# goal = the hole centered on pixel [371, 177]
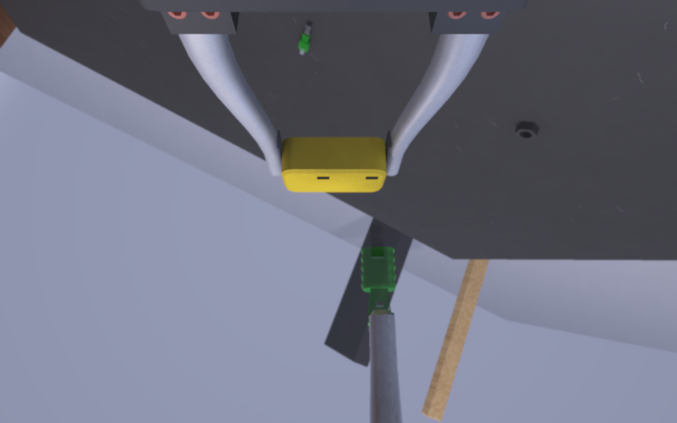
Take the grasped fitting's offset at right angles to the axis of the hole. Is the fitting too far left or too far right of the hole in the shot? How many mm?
Right, 1.3 mm
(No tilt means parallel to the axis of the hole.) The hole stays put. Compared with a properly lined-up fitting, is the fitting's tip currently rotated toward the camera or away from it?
The tip is rotated 10° away from the camera.
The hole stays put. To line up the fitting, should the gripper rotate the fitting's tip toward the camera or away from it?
Rotate the tip 10° toward the camera.
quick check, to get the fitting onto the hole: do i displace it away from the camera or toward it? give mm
away from the camera, 7.2 mm
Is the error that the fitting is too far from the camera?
No
